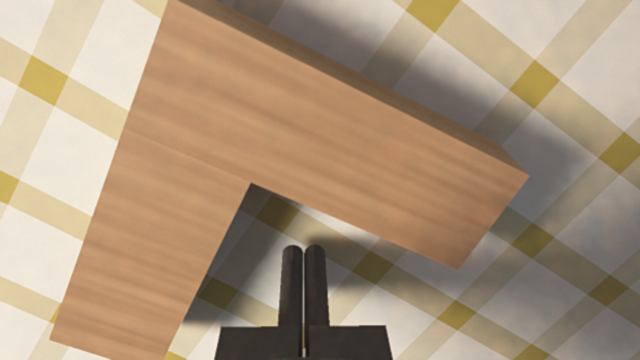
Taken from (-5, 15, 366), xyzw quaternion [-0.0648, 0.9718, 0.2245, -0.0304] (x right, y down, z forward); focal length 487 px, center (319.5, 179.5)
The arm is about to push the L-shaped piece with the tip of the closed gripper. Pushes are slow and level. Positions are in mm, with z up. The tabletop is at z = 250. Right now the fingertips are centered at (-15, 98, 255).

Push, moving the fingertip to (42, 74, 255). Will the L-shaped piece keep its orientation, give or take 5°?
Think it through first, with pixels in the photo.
The push goes from (303, 271) to (85, 170).
In the photo, it goes mostly left.
The center of mass is at (249, 186). Projected to the push's height, it's at (251, 177).
The push's line passes below the center of mass.
Pushing left, below the center of mass, turns it clockwise.
Answer: No.
